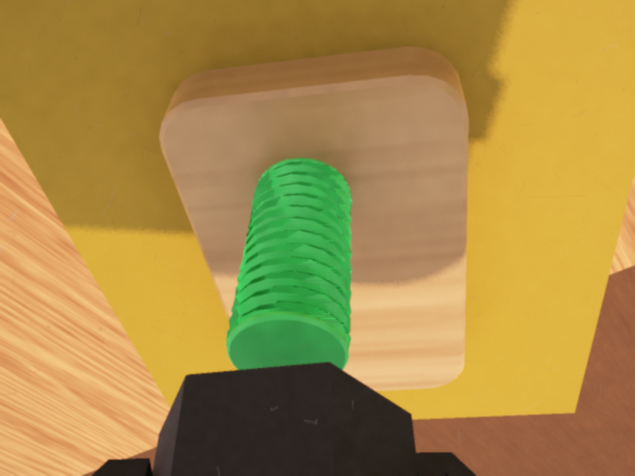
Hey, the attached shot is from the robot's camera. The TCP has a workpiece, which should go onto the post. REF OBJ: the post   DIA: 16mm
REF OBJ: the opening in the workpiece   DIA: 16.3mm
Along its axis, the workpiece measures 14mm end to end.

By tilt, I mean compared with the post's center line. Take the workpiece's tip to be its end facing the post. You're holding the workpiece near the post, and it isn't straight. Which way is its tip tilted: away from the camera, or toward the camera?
toward
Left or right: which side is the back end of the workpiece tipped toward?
Right
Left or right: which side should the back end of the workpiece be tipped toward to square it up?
Left
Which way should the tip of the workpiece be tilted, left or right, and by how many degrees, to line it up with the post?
Right, 4 degrees
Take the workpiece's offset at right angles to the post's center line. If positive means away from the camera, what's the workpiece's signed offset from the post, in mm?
+1 mm
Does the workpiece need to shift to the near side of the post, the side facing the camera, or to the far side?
near
